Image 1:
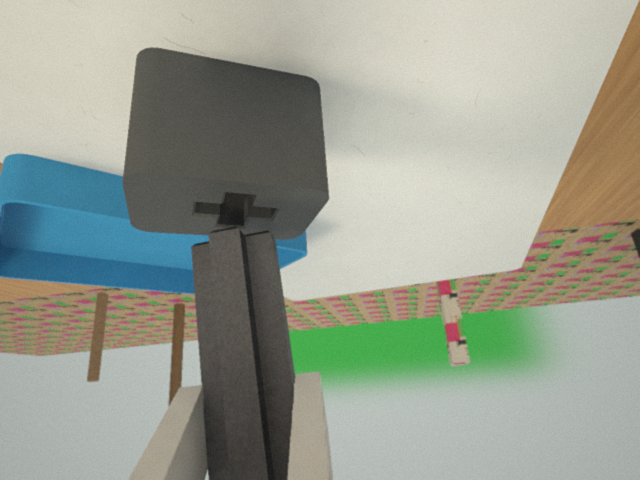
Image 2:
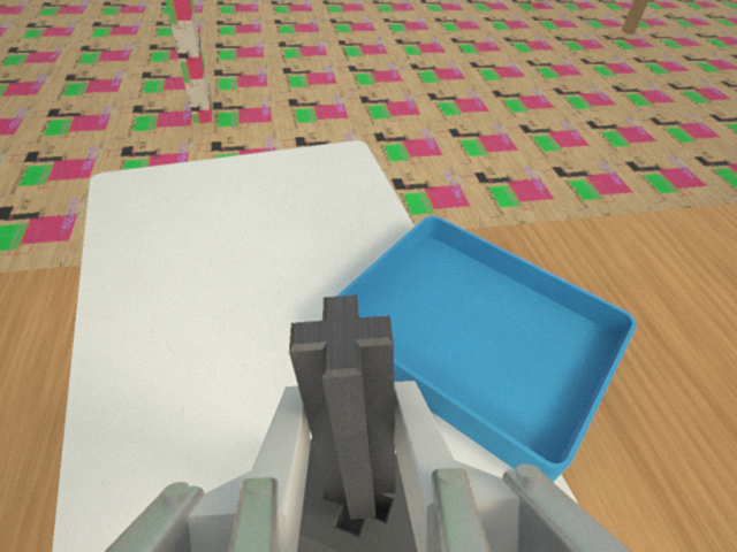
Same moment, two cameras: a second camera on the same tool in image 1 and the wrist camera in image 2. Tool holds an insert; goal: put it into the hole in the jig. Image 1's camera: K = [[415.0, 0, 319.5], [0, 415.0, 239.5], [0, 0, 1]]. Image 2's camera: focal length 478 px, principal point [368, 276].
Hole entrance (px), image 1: [235, 212]
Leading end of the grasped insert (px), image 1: [234, 240]
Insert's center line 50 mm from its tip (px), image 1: [253, 408]
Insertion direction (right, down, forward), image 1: [-0.07, -0.93, 0.35]
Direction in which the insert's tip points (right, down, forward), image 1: [-0.17, -0.94, 0.31]
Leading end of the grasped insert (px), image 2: [361, 484]
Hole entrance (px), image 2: [358, 497]
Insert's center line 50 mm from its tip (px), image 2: [352, 417]
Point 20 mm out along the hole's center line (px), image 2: [360, 477]
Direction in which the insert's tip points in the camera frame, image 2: [0.04, 0.71, 0.70]
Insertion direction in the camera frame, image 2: [-0.05, 0.68, 0.73]
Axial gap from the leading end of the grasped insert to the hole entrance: 8.9 mm
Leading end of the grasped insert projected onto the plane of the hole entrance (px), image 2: [360, 492]
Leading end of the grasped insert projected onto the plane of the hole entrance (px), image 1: [234, 214]
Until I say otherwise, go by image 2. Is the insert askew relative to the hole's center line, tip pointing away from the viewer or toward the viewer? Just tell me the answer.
Toward
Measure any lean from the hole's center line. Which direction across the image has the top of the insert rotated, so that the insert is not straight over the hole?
Left
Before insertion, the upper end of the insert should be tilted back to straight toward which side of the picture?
Right
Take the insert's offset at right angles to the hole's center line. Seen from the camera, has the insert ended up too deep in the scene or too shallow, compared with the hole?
Too deep
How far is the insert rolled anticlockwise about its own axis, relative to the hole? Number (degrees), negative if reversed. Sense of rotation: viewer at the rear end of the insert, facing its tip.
23
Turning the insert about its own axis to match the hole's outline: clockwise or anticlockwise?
Clockwise
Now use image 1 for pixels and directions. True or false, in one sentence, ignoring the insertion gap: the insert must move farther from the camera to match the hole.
False, it must not move farther from the camera.
